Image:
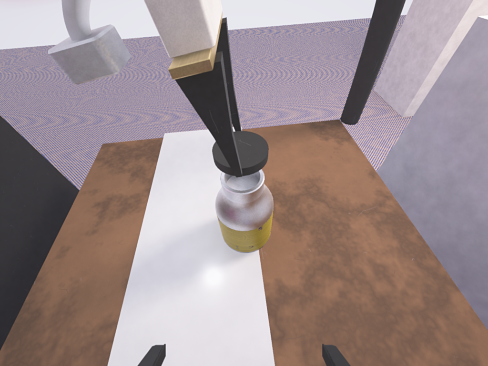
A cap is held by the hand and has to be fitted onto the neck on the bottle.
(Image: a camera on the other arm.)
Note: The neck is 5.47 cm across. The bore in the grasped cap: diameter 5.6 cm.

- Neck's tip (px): (242, 176)
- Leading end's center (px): (240, 156)
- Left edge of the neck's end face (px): (221, 177)
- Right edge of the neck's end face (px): (263, 174)
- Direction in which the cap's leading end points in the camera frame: [0.04, 0.64, 0.77]
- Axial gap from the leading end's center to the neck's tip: 34 mm
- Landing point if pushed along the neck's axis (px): (242, 176)
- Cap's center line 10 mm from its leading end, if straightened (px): (240, 149)
